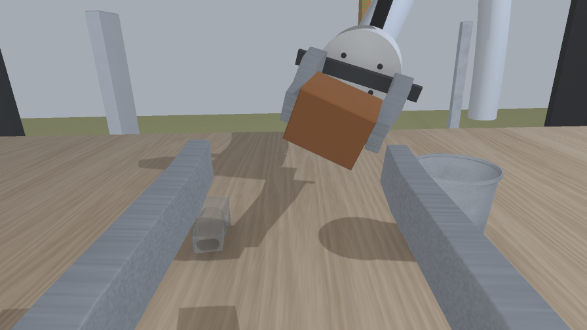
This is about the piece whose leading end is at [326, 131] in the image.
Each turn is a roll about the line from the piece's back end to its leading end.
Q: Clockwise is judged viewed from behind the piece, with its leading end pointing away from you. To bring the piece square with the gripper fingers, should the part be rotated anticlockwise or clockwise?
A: clockwise
